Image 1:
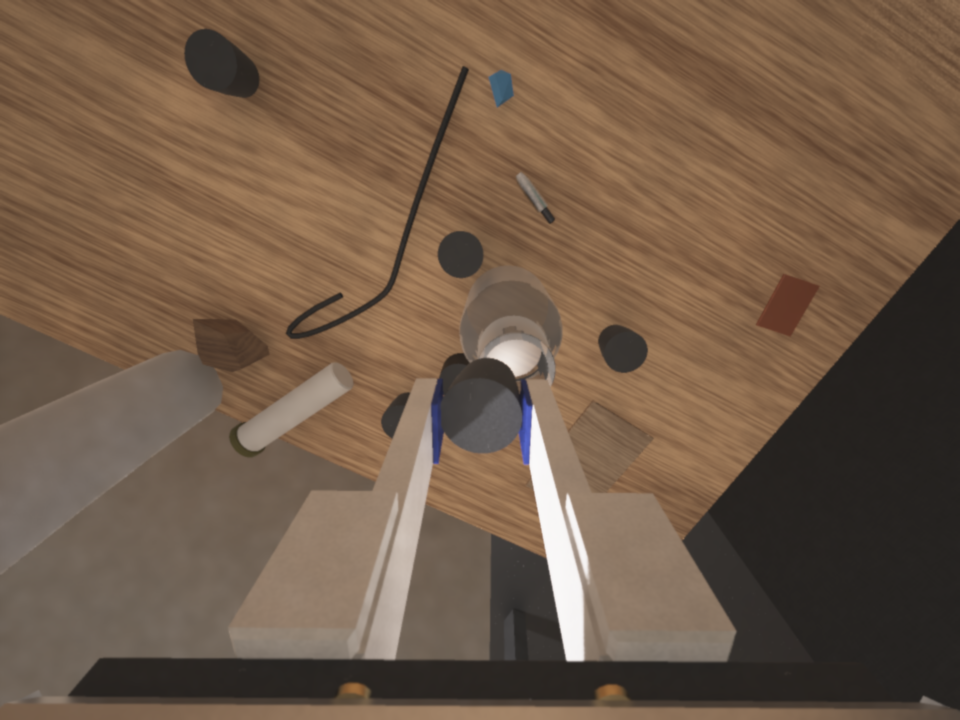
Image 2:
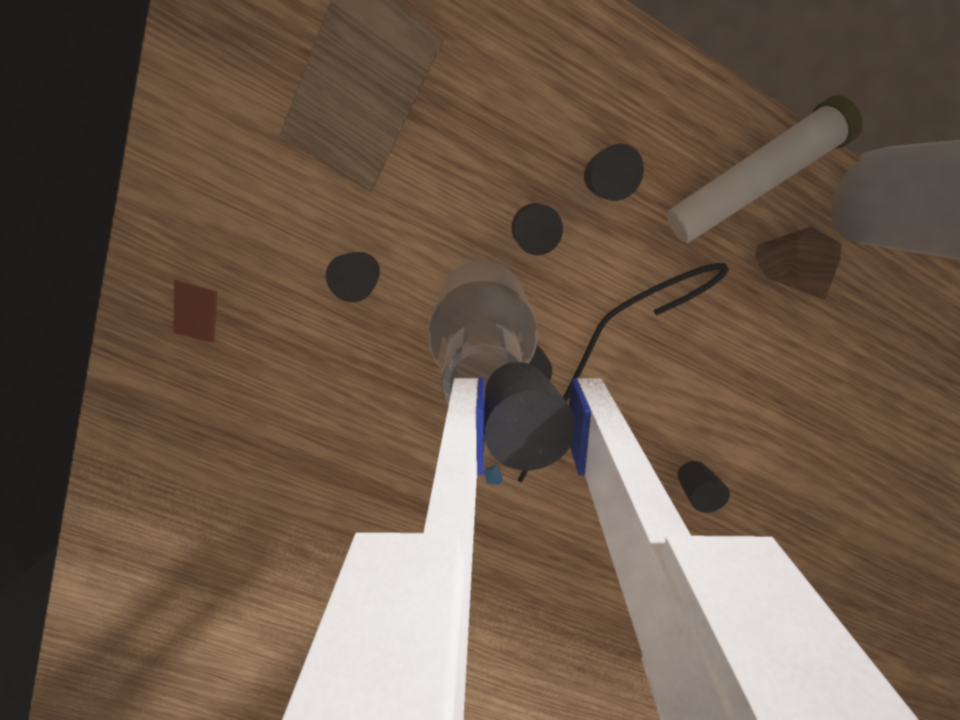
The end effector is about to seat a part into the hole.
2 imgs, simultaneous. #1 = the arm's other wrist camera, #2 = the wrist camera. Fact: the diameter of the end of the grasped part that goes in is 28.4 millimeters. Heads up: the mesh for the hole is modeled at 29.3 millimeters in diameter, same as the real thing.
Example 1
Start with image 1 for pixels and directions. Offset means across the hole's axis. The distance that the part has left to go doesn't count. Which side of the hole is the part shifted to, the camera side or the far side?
The far side, 2 mm.
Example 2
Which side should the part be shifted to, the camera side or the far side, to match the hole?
The camera side, 2 mm.
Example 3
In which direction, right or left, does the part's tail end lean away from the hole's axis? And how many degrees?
Left, 4°
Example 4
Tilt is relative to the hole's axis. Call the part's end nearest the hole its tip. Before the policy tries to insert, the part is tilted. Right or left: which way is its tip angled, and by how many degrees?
Right, 4 degrees
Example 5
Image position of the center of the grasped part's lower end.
(487, 384)
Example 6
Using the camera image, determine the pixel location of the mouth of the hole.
(515, 371)
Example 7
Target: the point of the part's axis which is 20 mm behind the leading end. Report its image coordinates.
(483, 403)
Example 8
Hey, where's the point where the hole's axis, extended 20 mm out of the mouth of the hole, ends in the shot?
(518, 388)
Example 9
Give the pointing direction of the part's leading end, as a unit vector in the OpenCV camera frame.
[0.10, -0.34, 0.94]
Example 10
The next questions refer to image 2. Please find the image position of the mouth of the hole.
(484, 385)
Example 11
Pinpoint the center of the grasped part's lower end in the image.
(515, 390)
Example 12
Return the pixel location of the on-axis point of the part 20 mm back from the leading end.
(524, 415)
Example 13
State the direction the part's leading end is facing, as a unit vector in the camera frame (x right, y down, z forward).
[-0.08, -0.38, 0.92]
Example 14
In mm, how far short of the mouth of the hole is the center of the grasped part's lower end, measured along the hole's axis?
11 mm
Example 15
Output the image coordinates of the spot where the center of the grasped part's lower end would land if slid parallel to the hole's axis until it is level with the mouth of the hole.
(513, 379)
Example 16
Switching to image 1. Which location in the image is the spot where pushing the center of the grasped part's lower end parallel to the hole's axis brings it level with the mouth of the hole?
(488, 375)
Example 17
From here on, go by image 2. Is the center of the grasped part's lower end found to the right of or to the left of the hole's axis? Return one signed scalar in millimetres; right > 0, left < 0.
12
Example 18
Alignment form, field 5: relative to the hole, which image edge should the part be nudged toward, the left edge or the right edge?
Left edge
